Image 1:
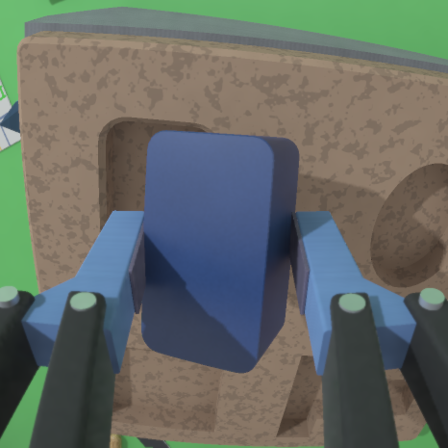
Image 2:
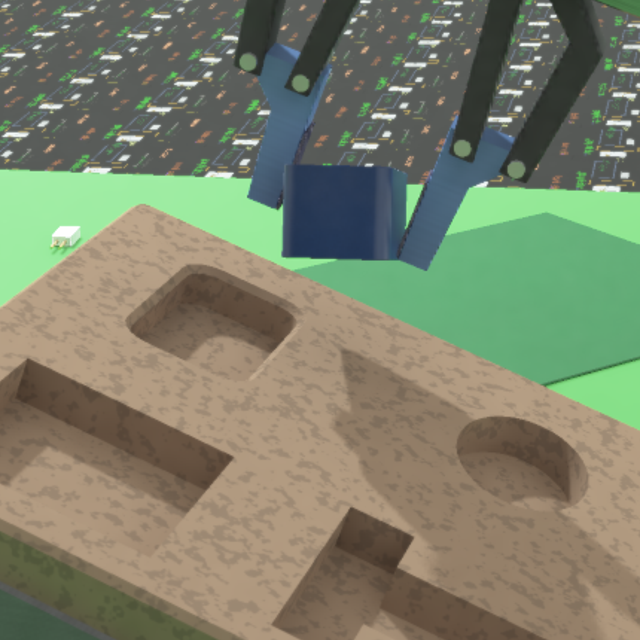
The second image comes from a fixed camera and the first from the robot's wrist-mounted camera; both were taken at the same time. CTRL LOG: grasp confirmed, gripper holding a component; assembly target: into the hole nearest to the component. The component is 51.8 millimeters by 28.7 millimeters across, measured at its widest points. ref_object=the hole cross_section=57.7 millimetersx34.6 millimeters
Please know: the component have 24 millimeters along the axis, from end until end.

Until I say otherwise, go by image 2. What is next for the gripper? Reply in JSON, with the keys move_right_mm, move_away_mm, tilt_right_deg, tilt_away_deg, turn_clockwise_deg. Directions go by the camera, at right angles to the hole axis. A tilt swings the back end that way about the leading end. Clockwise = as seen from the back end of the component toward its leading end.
{"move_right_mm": -26.5, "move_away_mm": -6.6, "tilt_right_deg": 19, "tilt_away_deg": -23, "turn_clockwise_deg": 6}
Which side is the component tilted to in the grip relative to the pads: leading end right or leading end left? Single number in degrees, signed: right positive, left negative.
+20.6
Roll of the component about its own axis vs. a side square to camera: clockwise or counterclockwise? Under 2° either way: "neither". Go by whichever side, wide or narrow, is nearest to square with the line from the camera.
clockwise
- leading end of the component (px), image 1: x=239, y=234
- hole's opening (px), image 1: x=156, y=210
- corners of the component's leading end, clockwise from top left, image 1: x=194, y=131, x=300, y=138, x=283, y=335, x=185, y=315
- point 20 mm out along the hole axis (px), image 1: x=147, y=244
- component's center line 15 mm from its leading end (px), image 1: x=217, y=246
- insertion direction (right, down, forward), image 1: [0.00, -0.38, 0.92]
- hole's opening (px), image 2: x=218, y=319
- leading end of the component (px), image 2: x=345, y=259
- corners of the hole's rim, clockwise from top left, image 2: x=124, y=328, x=198, y=262, x=305, y=312, x=241, y=383
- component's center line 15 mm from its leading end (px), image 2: x=346, y=204
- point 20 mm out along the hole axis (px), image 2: x=241, y=257
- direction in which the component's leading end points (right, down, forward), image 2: [-0.03, 1.00, 0.02]
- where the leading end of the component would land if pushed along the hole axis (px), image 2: x=312, y=344
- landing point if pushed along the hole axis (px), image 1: x=237, y=187
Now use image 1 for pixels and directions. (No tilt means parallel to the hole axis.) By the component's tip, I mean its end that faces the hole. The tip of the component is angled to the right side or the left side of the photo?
It is angled to the right side.
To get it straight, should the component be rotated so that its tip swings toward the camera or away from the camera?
Toward the camera
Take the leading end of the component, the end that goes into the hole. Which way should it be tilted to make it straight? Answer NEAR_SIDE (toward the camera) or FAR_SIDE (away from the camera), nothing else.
NEAR_SIDE
